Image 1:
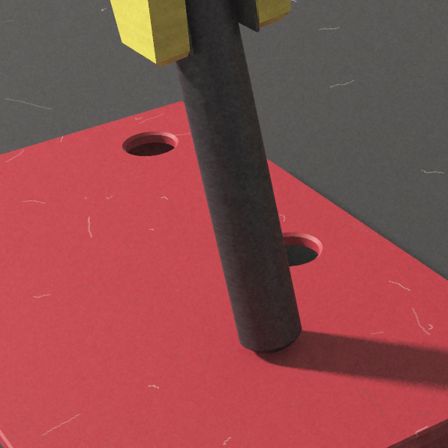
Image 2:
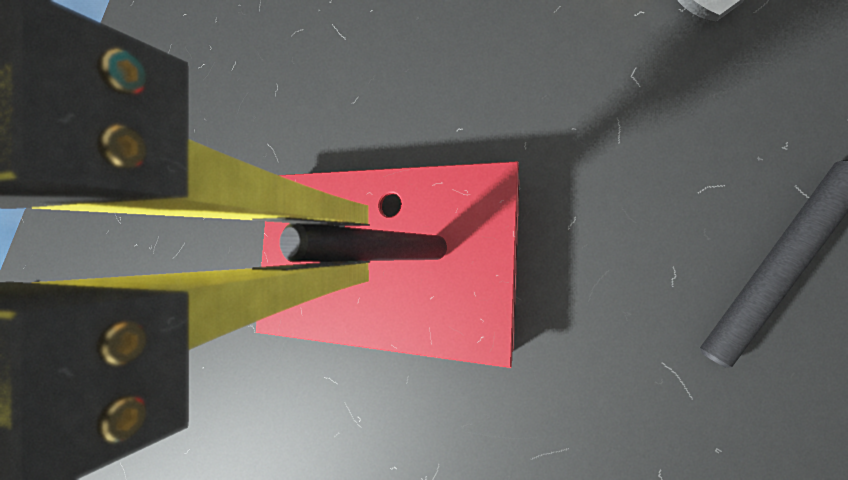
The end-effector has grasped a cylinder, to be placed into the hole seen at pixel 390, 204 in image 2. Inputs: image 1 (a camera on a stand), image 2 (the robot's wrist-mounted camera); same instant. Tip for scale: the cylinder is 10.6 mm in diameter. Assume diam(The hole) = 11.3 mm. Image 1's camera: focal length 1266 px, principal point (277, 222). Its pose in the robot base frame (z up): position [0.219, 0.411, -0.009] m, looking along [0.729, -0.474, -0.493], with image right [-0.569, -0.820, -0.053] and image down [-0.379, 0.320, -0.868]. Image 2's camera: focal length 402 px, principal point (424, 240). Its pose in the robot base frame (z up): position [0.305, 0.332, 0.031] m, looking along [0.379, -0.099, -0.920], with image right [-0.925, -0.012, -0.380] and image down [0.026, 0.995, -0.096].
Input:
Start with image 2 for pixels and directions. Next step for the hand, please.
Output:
Swing the cylinder's rear end 6° up in the image and 7° toward the camera, pivoting on its tip. Shift the cylinder 12 mm up in the image and 29 mm away from the camera. Then guide it straight in.
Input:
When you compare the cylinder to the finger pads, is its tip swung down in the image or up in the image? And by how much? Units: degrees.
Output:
down, 2°
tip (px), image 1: (272, 341)
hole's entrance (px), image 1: (289, 248)
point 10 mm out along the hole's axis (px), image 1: (286, 202)
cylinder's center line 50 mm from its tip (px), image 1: (209, 55)
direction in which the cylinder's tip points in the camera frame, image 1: [0.19, 0.90, 0.40]
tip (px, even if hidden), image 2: (437, 247)
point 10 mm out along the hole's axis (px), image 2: (379, 200)
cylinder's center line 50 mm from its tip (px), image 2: (361, 244)
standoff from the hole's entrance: 1 mm
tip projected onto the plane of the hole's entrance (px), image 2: (438, 247)
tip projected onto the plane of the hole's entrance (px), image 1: (272, 345)
